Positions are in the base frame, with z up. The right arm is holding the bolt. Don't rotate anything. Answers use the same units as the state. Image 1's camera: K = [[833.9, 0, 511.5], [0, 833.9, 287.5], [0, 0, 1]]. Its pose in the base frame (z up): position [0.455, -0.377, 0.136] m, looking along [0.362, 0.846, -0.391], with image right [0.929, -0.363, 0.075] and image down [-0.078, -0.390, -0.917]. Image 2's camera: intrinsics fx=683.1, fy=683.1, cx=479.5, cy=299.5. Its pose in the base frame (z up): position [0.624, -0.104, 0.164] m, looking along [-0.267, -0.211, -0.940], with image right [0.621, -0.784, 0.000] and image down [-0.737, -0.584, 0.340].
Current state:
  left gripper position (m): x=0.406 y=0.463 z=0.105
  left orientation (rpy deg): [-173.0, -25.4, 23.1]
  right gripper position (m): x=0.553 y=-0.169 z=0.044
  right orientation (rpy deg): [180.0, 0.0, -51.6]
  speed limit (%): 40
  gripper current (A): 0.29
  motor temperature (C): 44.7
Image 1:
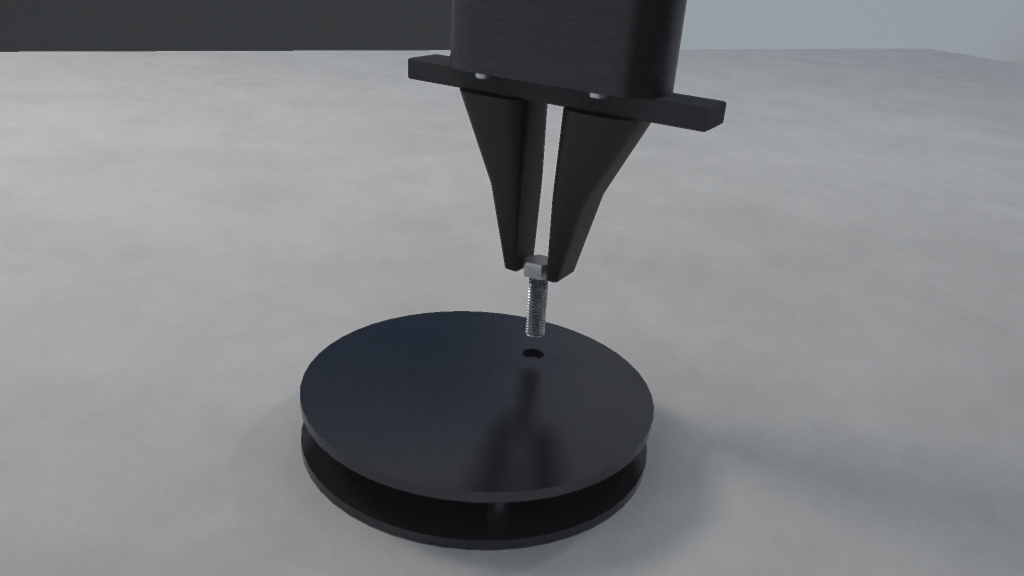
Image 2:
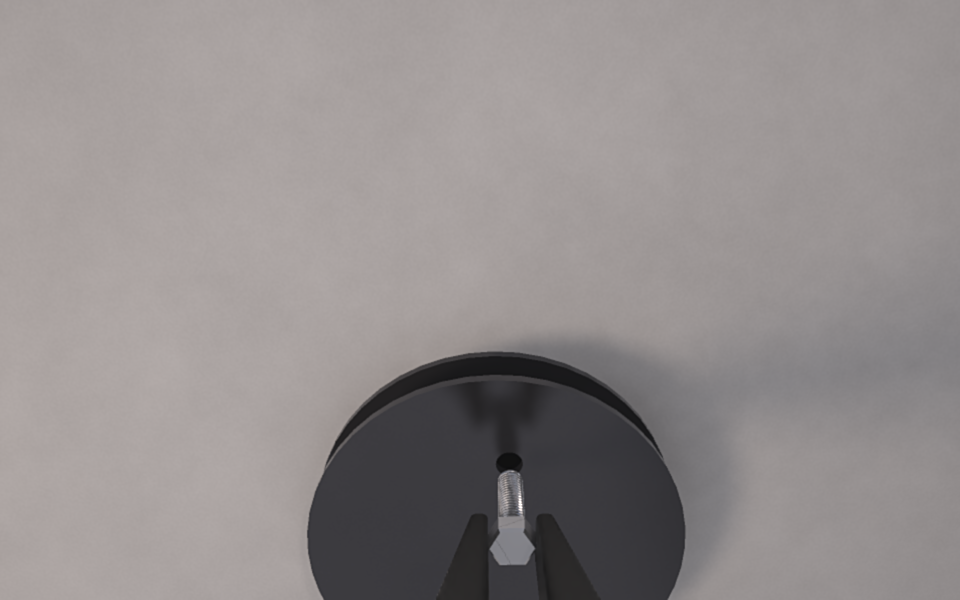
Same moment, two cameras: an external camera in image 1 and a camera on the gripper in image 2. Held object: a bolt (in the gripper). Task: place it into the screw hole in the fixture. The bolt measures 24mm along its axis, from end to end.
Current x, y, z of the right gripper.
x=0.553 y=-0.169 z=0.044

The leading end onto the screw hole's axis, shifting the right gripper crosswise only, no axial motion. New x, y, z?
x=0.553 y=-0.169 z=0.044

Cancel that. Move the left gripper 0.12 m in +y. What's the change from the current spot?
x=0.000 y=0.120 z=0.000

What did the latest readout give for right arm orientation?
[180.0, 0.0, -51.6]
